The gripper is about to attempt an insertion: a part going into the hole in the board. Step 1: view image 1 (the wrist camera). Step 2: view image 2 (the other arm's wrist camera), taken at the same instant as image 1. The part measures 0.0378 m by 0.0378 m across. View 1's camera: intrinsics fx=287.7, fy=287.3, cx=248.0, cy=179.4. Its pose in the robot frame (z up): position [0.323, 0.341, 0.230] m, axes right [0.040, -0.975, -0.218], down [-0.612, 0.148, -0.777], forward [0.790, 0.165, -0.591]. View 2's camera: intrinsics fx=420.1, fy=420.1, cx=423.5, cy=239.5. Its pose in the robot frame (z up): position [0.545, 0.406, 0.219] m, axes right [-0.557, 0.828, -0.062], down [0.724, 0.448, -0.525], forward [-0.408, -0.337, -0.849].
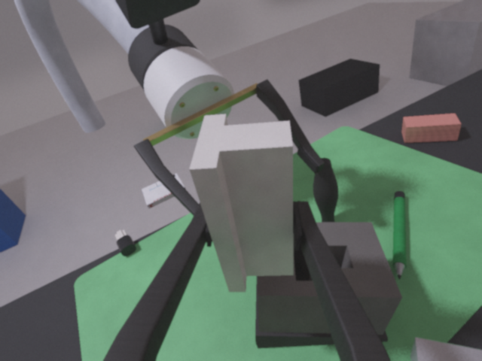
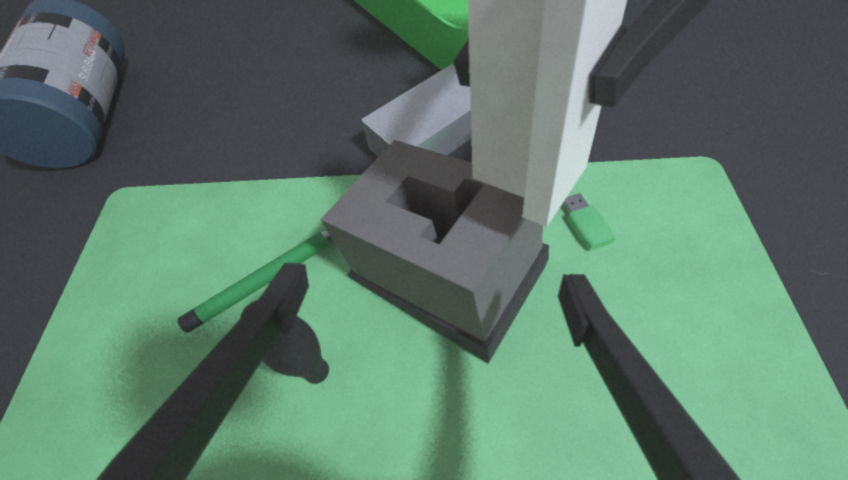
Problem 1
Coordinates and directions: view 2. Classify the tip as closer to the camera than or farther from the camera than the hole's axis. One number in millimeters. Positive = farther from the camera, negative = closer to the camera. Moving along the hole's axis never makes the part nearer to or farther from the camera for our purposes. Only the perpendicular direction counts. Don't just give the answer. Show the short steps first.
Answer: View 2: tip at (523, 179), hole at (428, 200)
View 1: tip at (261, 262), hole at (321, 256)
Let g be the gap along the axis, d the offset away from view 2's camera, and s the offset to the right in view 2
s ≈ 42.5 mm
In view 2 it looks -3.3 mm out along the axis: 0.7 g + 0.71 d - 0.11 s = -3.3
In view 1 it looks -12.4 mm out along the axis: 0.63 g - 0.45 d - 0.64 s = -12.4
Solving: g = 14.6 mm, d = -12.5 mm
Answer: -12.5
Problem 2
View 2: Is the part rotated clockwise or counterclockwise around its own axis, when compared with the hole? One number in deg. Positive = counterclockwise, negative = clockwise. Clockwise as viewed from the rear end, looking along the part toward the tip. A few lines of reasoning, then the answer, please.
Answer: Across its tip, its midline runs from (483, 165) to (567, 195)
Matched to the hole, that would run from (483, 165) to (567, 195)
So it's rolled about 0°
Answer: 0
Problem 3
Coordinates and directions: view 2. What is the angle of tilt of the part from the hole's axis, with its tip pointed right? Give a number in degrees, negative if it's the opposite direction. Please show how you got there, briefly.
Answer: Tip at (523, 179)
50 mm back along its center line: (534, 64)
If it were straight, that would be at (519, 69)
The difference has a component of 16.5 px right
At about 3.22 px/mm, that's 16.5 / 3.22 = 5.1 mm
Its rear end leans asin(5.1 / 50) = 6° that way, so its tip points left
Answer: -6
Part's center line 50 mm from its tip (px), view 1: (254, 209)
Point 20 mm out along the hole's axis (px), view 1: (325, 236)
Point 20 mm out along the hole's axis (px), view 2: (418, 169)
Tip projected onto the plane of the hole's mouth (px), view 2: (524, 203)
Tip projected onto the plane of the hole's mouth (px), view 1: (261, 276)
